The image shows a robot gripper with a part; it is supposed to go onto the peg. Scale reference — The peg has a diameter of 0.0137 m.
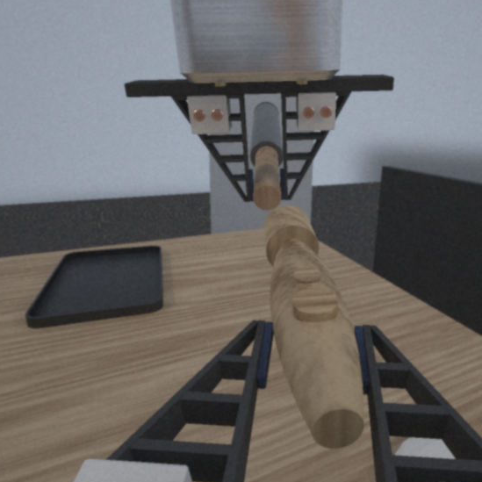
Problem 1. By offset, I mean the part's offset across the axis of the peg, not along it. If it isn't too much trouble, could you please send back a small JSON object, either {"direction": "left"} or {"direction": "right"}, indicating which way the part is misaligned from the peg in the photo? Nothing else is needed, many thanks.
{"direction": "right"}
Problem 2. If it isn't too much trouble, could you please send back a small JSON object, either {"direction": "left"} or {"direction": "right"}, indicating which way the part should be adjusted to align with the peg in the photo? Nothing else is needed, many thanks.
{"direction": "left"}
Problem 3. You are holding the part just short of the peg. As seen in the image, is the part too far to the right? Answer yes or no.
Yes
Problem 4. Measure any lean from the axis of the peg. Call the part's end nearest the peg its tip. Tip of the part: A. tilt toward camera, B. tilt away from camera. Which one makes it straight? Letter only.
A
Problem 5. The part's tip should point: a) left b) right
b
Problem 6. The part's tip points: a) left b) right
a
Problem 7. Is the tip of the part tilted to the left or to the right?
The tip is tilted to the left.
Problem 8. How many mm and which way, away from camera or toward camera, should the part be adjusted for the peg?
1.0 mm away from the camera.
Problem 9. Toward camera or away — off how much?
1.0 mm toward the camera.
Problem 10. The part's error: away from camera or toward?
Toward the camera.
